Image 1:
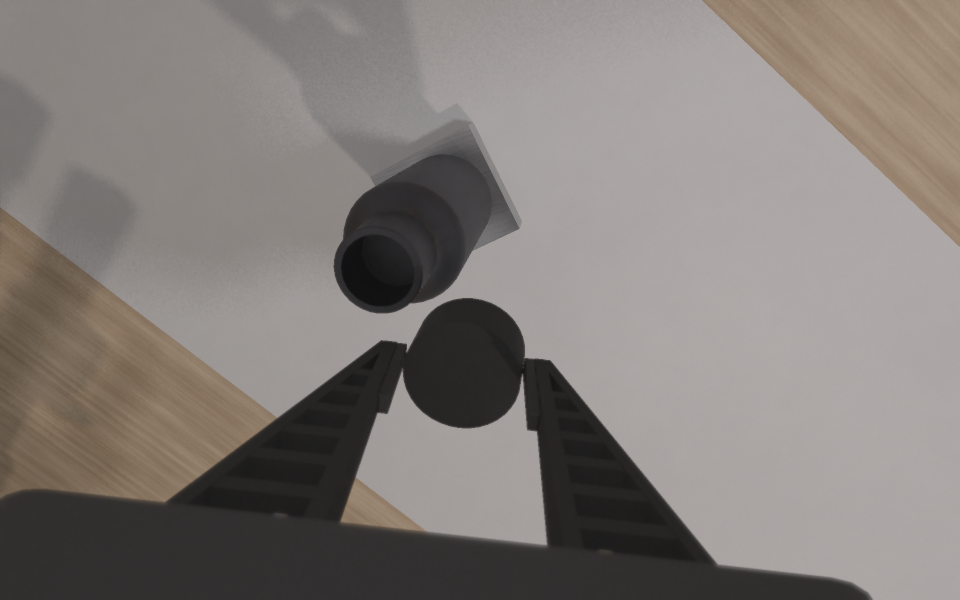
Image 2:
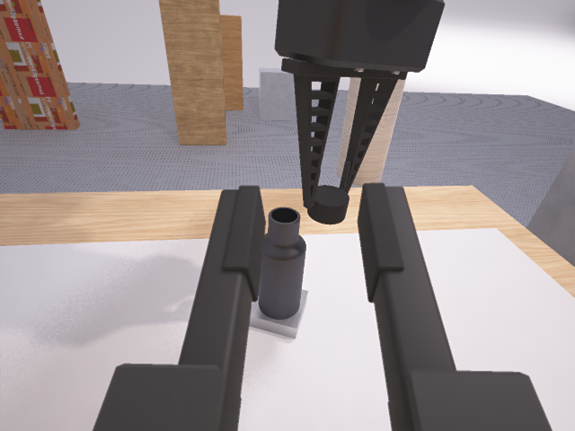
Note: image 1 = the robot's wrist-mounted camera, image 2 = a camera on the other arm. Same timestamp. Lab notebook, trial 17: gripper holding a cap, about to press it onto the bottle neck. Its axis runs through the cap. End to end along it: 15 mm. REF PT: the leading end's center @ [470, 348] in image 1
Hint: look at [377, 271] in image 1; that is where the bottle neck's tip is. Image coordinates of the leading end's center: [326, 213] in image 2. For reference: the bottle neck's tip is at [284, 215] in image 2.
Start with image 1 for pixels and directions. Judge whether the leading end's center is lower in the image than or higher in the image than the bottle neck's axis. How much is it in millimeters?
19 mm lower

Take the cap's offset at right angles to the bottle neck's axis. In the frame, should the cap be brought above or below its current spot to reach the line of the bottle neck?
Above

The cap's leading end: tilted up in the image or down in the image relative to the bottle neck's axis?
Up

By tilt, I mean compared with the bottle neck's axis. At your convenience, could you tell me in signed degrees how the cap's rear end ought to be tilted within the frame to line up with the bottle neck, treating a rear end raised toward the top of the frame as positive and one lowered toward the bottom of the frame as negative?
+2°

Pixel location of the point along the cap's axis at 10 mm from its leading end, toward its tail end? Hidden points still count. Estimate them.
[464, 366]

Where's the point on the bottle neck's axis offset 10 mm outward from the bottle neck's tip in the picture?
[365, 283]

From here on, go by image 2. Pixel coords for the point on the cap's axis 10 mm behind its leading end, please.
[328, 201]

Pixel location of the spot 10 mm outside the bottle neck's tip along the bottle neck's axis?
[285, 203]

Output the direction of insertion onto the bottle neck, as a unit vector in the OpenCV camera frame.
[-0.06, 0.82, 0.56]

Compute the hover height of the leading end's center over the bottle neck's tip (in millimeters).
1

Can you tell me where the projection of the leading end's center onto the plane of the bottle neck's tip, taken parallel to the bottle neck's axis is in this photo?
[326, 214]

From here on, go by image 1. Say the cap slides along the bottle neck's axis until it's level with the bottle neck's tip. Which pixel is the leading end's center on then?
[471, 347]
